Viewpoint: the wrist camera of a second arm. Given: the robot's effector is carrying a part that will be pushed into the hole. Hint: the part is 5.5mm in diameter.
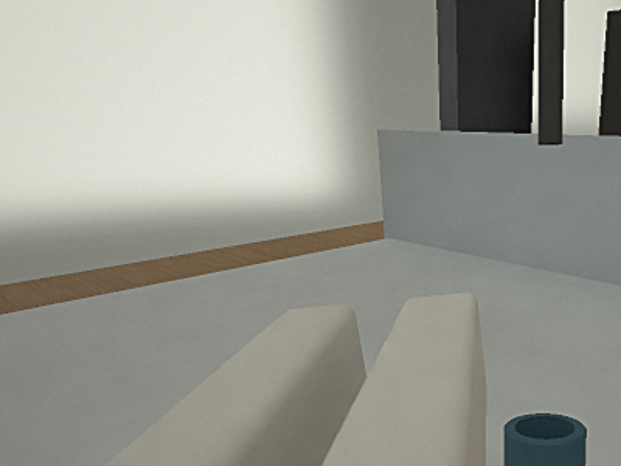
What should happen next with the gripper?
It's lined up and straight, so guide it straight in.
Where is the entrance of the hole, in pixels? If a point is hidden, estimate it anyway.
(544, 427)
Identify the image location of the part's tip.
(549, 144)
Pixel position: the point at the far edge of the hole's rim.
(544, 416)
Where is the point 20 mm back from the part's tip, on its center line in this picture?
(551, 44)
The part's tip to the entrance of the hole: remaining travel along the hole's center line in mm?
67.3 mm
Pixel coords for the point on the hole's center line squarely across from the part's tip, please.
(547, 145)
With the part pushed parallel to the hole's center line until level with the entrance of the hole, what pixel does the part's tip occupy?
(546, 429)
